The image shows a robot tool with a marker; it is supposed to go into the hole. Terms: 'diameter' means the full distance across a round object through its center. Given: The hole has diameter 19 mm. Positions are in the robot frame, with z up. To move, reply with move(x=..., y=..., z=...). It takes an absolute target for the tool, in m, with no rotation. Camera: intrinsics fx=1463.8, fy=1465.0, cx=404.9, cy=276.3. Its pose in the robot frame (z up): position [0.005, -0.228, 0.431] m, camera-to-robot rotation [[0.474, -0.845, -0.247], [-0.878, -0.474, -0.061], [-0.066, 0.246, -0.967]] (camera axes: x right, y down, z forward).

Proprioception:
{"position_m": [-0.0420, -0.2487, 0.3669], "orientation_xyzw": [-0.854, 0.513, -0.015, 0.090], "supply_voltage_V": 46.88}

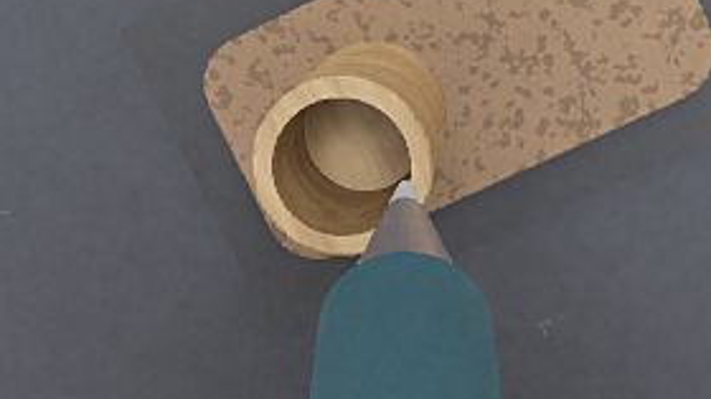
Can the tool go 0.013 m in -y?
move(x=-0.0420, y=-0.2617, z=0.3669)
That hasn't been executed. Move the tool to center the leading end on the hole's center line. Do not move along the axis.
move(x=-0.0500, y=-0.2409, z=0.3669)
